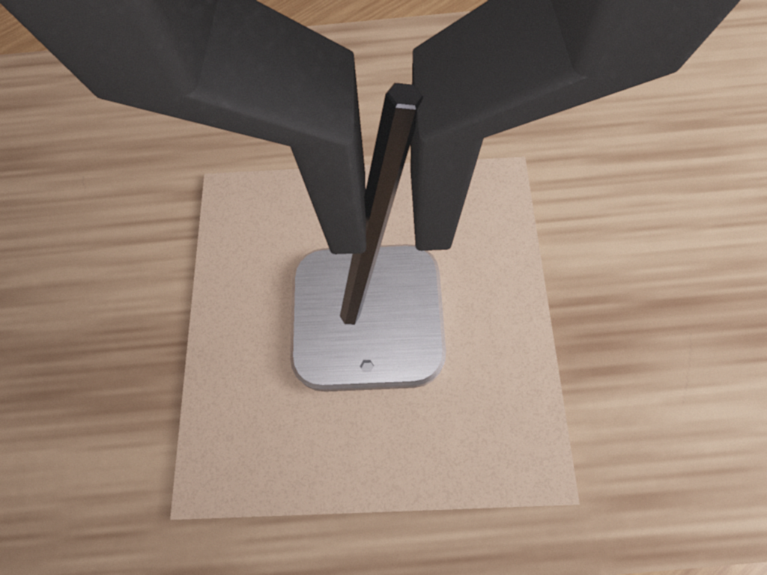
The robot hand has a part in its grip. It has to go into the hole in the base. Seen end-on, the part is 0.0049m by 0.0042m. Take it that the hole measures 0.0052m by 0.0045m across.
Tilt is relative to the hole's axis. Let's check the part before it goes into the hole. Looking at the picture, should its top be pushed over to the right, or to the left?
Left

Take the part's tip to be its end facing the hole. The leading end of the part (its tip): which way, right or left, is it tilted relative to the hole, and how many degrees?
Left, 11°

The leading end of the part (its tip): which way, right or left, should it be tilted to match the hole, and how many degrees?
Right, 11°

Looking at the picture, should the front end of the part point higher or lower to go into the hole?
higher

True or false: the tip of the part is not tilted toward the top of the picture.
True

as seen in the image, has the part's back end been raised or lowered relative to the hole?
it's been raised.
